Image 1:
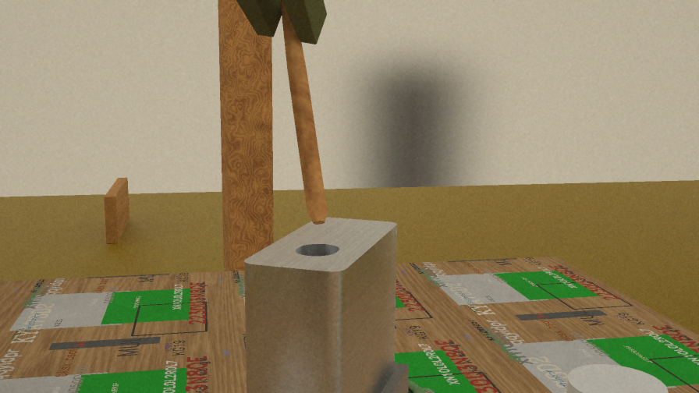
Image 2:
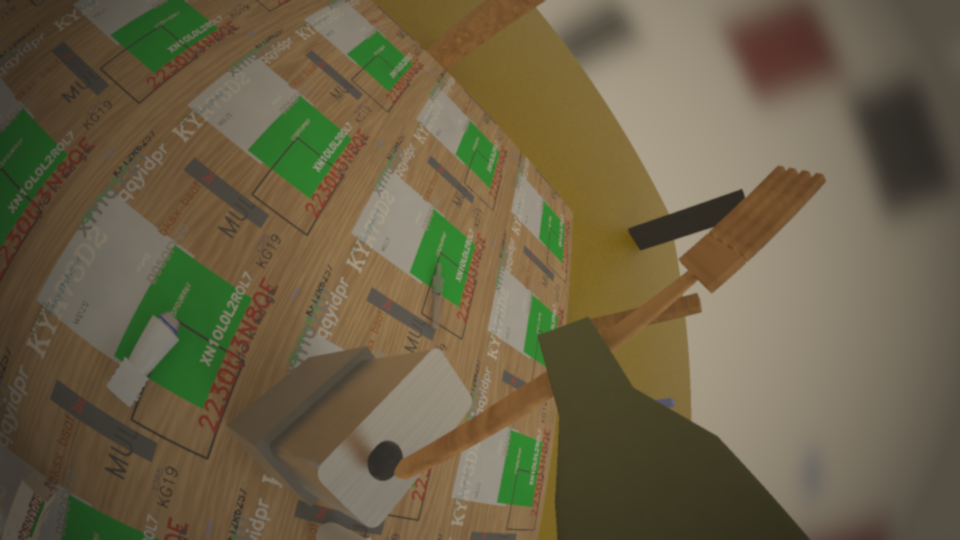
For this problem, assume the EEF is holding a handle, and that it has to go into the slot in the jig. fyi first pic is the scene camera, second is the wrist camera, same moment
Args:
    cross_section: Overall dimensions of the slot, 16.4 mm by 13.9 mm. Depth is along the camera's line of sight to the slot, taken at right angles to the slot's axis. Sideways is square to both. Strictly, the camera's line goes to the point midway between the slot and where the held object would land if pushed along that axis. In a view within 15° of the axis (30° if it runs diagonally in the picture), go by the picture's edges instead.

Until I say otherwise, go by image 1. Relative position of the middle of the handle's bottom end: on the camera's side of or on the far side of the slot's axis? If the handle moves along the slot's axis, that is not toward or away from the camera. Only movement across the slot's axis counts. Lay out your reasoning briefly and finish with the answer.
Image 1: leading end at [318, 222], slot at [317, 249]
Image 2: leading end at [399, 472], slot at [385, 460]
Let g be the gap along the axis, d the offset away from image 1's camera, and s the offset to the right in image 1
s ≈ 0.5 mm
In image 1 it looks 8.9 mm out along the axis: 0.97 g + 0.25 d = 8.9
In image 2 it looks 2.9 mm across the axis (down is positive): -0.98 d + 0.21 s = 2.9
Solving: g = 9.9 mm, d = -2.9 mm
Answer: camera's side

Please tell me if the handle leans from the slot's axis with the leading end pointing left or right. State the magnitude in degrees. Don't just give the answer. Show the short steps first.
Leading end at [318, 222]
50 mm back along its center line: [298, 82]
If it were straight, that would be at [319, 67]
The difference has a component of 21.3 px left
At about 3.03 px/mm, that's 21.3 / 3.03 = 7.0 mm
Its back end leans asin(7.0 / 50) = 8° that way, so its leading end points right
Answer: 8° right

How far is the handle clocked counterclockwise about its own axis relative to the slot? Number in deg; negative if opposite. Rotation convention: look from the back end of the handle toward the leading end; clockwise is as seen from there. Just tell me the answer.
+4

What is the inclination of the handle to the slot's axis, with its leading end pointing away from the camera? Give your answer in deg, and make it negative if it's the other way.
-25
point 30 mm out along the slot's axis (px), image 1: [317, 160]
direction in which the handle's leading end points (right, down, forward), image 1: [0.15, 0.96, -0.25]
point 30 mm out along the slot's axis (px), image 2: [439, 472]
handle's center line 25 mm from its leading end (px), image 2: [445, 447]
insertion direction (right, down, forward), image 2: [-0.74, 0.26, 0.62]
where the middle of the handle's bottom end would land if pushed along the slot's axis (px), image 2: [383, 468]
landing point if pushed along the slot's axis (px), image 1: [318, 251]

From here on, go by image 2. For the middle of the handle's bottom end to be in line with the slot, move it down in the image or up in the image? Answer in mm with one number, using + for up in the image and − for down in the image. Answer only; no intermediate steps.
+2.9

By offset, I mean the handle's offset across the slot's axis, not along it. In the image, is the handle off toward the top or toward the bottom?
Bottom
